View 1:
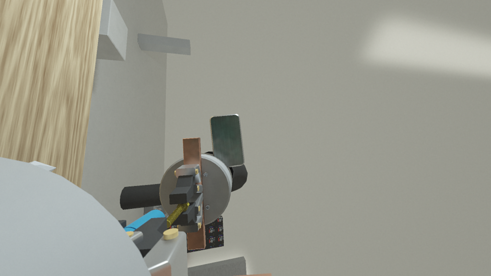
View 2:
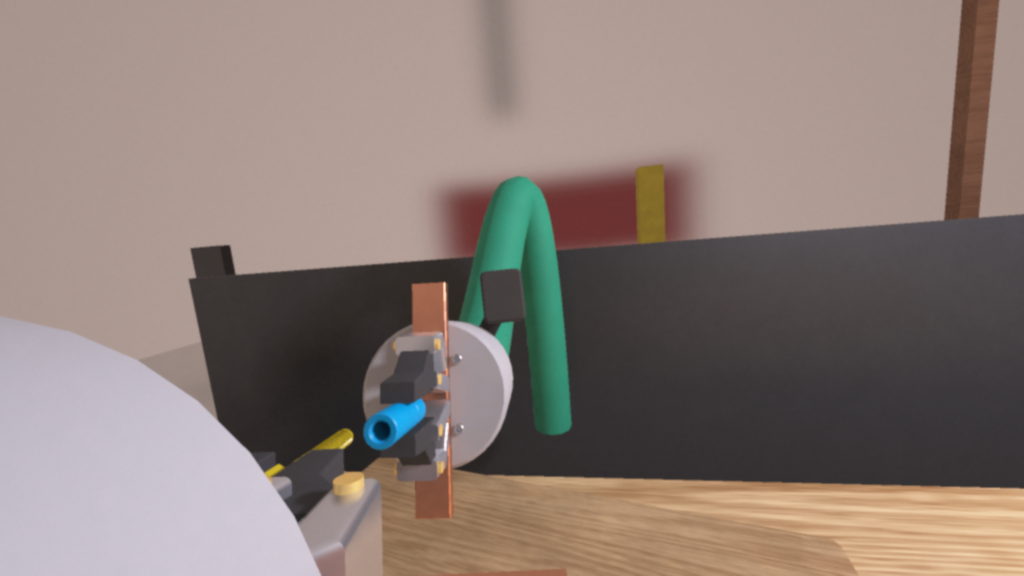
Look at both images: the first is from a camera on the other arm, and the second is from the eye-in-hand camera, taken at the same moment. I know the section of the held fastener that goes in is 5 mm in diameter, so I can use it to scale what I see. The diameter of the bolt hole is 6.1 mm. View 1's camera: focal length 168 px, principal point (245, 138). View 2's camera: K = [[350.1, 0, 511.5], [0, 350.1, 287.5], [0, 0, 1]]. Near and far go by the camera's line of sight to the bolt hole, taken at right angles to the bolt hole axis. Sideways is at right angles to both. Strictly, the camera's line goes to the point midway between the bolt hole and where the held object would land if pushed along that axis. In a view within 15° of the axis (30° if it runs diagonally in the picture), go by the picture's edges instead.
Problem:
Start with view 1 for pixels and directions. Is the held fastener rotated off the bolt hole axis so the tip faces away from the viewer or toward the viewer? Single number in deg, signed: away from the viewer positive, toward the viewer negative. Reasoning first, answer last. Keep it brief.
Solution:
Tip at (166, 224)
30 mm back along its center line: (182, 206)
If it were straight, that would be at (184, 207)
The difference has a component of 0.4 px away from the viewer
At about 1.31 px/mm, that's 0.4 / 1.31 = 0.3 mm
Its rear end leans asin(0.3 / 30) = 1° that way, so its tip points toward the viewer
So: -1
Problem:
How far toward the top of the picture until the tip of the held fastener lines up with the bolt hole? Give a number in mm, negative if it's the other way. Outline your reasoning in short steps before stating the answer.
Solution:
Tip at (166, 224), bolt hole at (155, 220)
Gap along the axis ≈ 9.5 mm
Pushed straight in, it lands at (158, 231)
Its miss has a component of 10.8 px toward the bottom of the picture
Scale that way ≈ 1.81 px/mm
Offset = 10.8 / 1.81 = 6.0 mm
So: 6.0
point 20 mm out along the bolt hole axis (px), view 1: (171, 207)
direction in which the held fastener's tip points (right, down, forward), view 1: [0.05, -0.04, -1.00]
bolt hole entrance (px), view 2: (380, 431)
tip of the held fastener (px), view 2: (345, 437)
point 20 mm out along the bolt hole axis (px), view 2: (348, 453)
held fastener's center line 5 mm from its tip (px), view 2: (336, 443)
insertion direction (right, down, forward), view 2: [0.05, 0.12, 0.99]
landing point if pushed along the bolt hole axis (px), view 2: (360, 428)
